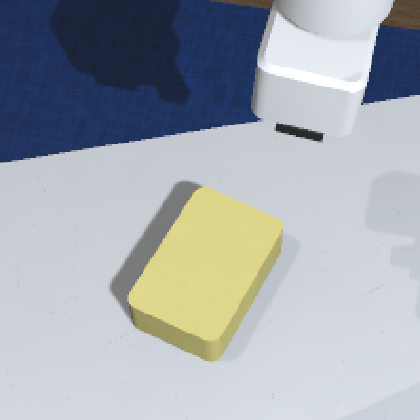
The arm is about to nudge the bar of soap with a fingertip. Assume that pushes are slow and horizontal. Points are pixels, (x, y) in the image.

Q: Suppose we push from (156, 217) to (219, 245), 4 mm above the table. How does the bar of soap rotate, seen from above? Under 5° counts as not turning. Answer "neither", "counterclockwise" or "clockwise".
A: clockwise
